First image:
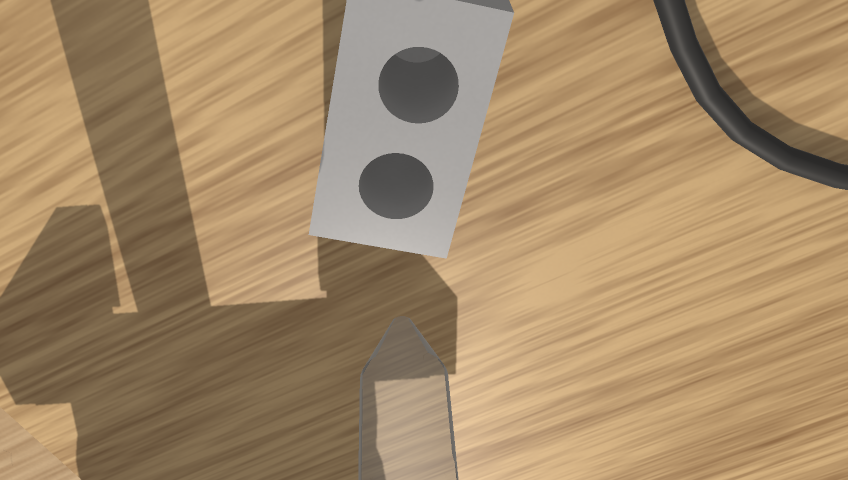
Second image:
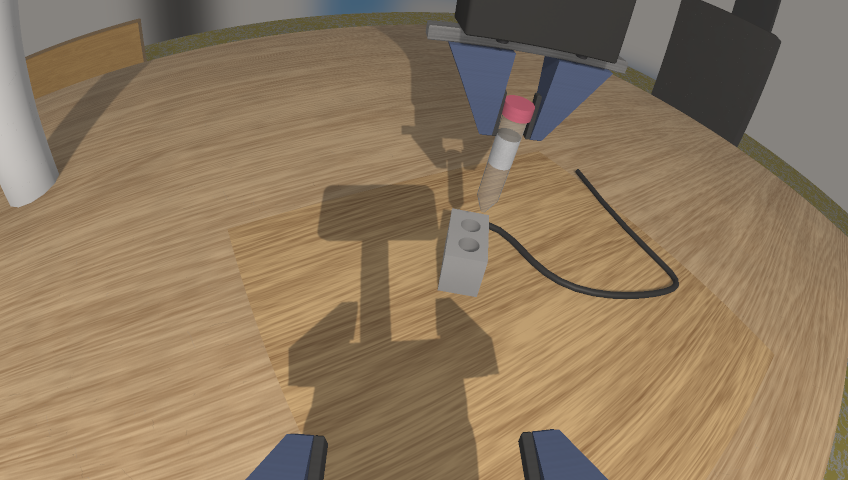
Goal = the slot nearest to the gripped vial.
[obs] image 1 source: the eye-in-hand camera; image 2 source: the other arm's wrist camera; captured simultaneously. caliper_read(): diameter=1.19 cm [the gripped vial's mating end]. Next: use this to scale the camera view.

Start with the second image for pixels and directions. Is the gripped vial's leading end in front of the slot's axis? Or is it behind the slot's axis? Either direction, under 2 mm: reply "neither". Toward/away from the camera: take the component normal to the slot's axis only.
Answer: in front
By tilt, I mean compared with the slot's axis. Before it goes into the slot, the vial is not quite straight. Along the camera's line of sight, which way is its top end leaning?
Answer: Toward the camera
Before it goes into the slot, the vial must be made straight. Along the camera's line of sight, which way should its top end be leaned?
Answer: Away from the camera
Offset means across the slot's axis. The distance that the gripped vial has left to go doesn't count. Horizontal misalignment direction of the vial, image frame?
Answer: right
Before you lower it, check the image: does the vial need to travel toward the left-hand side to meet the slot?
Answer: Yes
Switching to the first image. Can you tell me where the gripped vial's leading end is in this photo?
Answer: (401, 323)
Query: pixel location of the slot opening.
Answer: (396, 186)
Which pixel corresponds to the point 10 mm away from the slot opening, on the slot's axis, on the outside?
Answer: (395, 215)
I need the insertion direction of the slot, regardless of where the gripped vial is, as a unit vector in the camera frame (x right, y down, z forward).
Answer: [-0.02, -0.53, 0.85]
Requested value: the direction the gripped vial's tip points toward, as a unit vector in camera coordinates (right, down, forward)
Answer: [-0.05, -0.62, 0.78]
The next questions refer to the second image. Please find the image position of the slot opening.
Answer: (469, 244)
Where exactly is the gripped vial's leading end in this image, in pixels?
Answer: (482, 210)
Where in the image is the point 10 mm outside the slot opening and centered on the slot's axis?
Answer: (472, 232)
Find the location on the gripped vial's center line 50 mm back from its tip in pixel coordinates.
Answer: (509, 134)
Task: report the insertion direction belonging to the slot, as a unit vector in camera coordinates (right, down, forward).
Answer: [-0.11, 0.74, 0.66]
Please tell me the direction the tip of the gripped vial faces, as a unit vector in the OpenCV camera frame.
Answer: [-0.15, 0.66, 0.74]
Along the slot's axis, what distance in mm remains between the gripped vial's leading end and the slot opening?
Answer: 30.9 mm
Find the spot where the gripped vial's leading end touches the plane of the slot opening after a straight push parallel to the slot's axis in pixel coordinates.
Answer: (472, 251)
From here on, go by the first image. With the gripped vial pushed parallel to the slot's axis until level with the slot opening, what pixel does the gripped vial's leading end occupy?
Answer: (403, 216)
